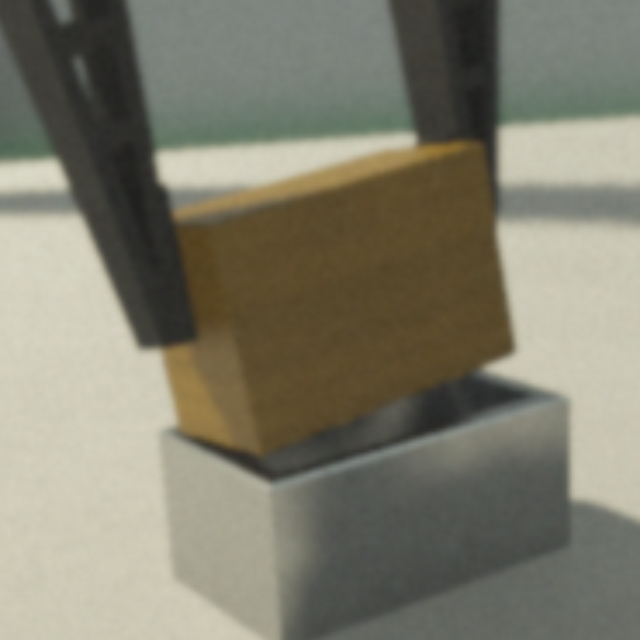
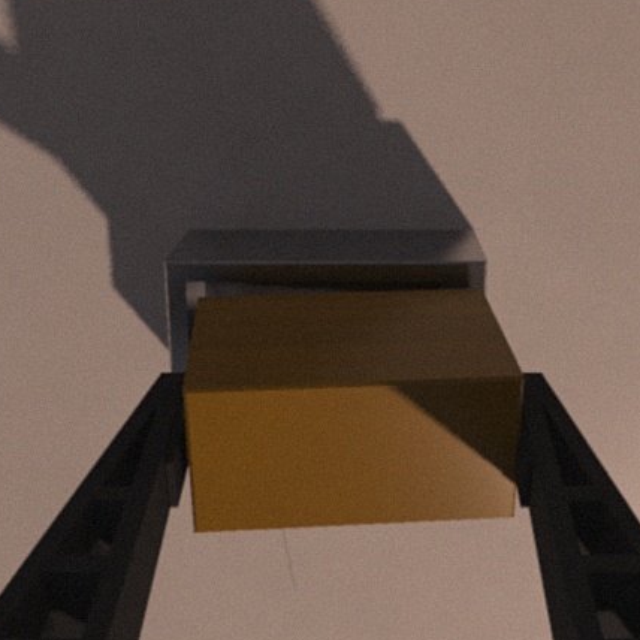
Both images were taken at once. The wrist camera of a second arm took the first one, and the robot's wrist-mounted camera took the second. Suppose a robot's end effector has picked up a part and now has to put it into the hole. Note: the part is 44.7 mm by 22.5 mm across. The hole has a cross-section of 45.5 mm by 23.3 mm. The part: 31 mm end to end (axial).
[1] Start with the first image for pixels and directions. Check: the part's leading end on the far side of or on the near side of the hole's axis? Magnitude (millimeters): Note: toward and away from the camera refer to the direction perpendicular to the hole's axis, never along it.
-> 2 mm to the near side
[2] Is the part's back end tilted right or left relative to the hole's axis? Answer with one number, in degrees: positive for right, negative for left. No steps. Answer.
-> -8
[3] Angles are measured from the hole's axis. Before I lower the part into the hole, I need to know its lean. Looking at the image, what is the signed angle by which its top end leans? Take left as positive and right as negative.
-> 8°
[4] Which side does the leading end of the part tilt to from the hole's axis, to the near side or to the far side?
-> near side
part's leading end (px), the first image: [349, 394]
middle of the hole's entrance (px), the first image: [364, 412]
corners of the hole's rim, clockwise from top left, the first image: [189, 429], [435, 362], [536, 395], [277, 473]
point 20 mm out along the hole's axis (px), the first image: [357, 278]
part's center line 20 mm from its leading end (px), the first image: [321, 259]
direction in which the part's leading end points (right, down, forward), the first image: [0.22, 0.94, 0.27]
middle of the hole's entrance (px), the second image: [326, 349]
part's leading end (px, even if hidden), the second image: [341, 355]
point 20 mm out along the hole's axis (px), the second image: [320, 394]
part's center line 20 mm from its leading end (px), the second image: [350, 417]
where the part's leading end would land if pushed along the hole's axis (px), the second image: [342, 348]
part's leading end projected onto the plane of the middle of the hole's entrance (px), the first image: [350, 417]
